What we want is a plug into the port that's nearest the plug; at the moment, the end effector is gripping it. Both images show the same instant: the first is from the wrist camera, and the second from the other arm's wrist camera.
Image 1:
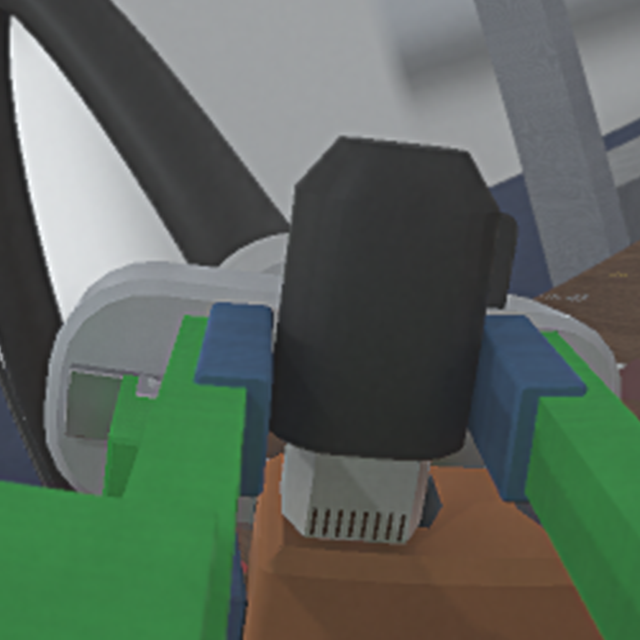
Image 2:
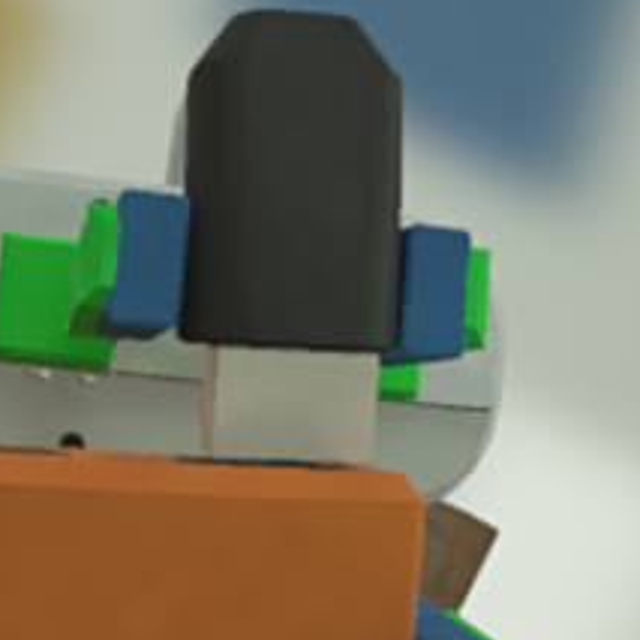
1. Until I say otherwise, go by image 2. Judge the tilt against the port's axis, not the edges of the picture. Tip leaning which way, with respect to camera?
Away from the camera.
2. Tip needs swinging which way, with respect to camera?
Toward the camera.
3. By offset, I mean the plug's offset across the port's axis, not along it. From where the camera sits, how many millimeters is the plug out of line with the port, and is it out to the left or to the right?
2.3 mm, to the right
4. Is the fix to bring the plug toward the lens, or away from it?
Toward the lens, 7.4 mm.
